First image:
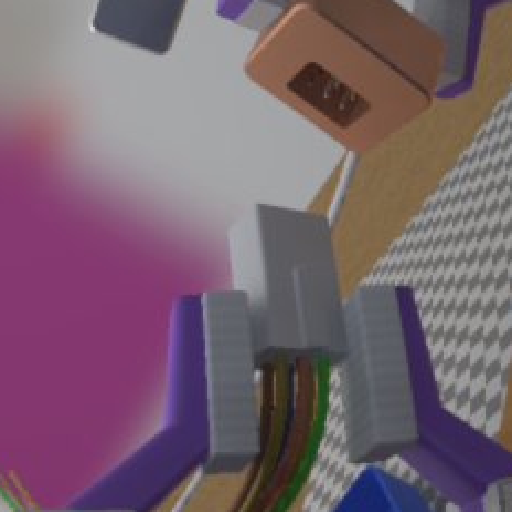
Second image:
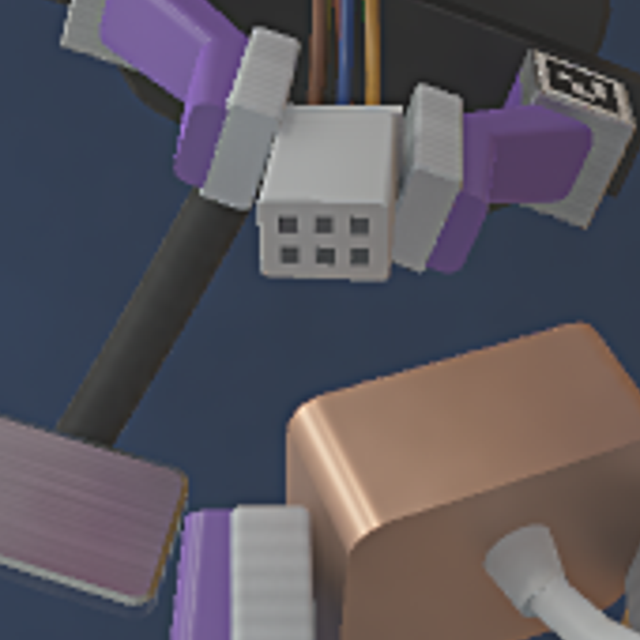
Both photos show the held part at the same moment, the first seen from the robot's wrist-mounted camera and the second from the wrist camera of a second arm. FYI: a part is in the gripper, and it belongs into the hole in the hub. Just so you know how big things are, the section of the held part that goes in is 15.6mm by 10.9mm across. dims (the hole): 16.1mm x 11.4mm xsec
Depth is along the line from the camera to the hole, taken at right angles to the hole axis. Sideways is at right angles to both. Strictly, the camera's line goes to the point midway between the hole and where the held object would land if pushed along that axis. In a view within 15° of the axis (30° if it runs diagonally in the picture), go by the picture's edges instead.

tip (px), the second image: (324, 240)
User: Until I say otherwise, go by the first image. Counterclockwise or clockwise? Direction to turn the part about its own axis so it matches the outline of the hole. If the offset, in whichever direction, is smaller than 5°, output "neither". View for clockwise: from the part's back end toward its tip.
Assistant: neither
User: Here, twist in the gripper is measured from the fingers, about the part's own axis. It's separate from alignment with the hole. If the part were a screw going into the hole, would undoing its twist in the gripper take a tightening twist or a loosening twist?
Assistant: It would take a loosening twist of 20 degrees.
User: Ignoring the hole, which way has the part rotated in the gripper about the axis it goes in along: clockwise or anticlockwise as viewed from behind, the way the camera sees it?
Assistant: clockwise
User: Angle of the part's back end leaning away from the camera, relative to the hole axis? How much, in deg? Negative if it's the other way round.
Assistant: -1
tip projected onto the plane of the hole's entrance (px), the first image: (335, 91)
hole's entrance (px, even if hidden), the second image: (447, 429)
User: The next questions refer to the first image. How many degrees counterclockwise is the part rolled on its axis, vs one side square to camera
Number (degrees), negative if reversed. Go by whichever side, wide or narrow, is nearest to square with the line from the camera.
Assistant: -36
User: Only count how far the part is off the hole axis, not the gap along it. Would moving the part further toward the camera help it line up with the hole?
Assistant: No
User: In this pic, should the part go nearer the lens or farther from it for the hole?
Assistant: Farther
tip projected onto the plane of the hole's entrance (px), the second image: (446, 444)
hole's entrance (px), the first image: (328, 95)
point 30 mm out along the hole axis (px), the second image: (335, 244)
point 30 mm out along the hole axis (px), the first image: (278, 211)
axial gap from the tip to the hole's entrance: 33.6 mm
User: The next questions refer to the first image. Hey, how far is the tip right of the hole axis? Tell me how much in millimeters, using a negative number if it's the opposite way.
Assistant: +0.8
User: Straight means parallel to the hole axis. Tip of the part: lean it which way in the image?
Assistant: Right
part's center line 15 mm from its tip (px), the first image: (288, 301)
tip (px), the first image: (277, 223)
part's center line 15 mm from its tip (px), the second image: (334, 181)
